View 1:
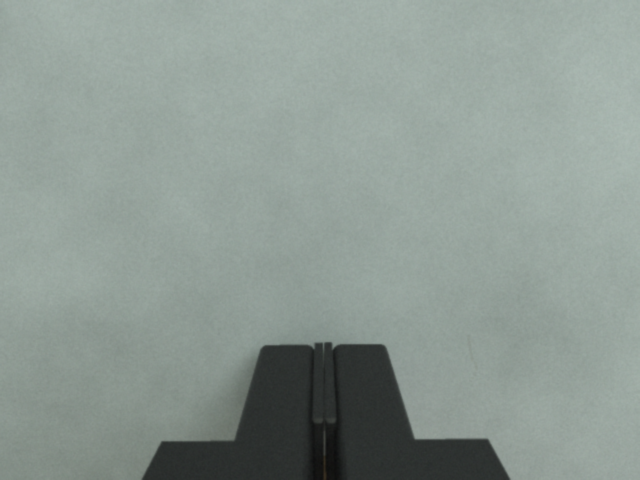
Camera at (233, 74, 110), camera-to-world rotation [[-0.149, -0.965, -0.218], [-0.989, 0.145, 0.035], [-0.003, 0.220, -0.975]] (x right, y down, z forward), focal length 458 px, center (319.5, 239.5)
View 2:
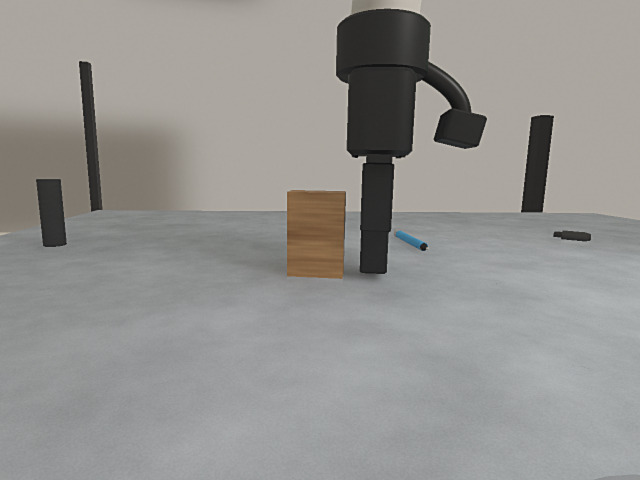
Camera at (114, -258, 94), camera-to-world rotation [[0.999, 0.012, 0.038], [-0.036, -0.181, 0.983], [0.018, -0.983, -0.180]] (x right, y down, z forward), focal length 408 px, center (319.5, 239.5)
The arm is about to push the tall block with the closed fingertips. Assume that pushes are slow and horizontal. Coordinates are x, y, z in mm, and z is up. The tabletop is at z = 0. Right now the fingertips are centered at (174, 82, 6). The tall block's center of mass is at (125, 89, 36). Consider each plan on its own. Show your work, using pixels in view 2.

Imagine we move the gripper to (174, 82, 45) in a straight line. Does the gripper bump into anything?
Path of the gripper's tip: (372, 269) to (374, 224)
Height above the table: 6 mm to 45 mm
Nothing is in the way.
Answer: No

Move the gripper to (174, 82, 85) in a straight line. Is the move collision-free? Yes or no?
Path of the gripper's tip: (372, 269) to (376, 176)
Height above the table: 6 mm to 85 mm
Nothing is in the way.
Answer: Yes

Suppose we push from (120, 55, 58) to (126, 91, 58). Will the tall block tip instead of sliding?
Center of mass: (316, 233)
Path: (312, 212) to (317, 208)
The push is 58 mm up, and the edge of the base is 13 mm past the center of mass.
Tipping takes table friction over about 0.2, and most tables have more.
Answer: Yes.
